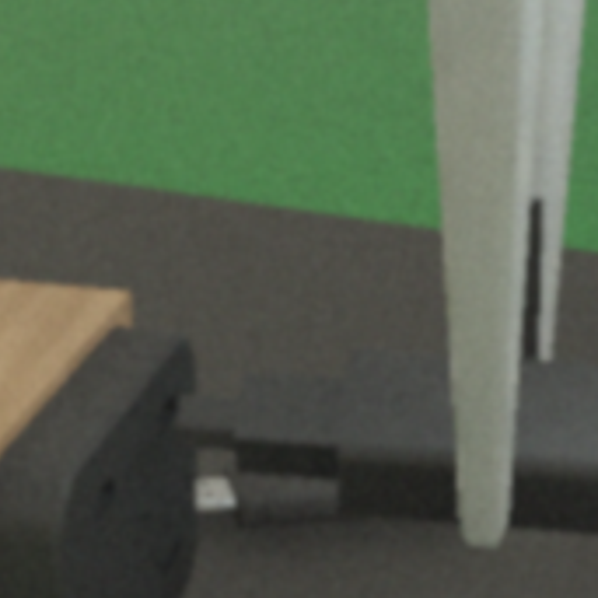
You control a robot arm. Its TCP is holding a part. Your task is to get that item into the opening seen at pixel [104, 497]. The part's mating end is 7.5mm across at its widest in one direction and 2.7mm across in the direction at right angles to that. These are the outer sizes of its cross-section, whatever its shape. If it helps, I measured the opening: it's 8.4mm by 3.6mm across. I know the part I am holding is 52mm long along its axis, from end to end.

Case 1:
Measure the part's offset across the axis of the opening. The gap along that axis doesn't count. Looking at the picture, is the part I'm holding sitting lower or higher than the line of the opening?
higher
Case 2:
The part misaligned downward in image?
No
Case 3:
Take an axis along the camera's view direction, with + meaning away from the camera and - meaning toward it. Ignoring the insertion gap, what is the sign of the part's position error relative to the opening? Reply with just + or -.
+
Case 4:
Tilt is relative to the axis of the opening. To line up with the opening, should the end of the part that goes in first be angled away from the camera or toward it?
away
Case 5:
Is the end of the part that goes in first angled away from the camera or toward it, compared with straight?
toward
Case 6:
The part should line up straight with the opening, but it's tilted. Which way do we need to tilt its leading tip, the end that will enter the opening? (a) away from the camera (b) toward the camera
a
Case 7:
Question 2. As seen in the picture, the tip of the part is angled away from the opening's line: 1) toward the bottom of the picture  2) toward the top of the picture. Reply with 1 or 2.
1
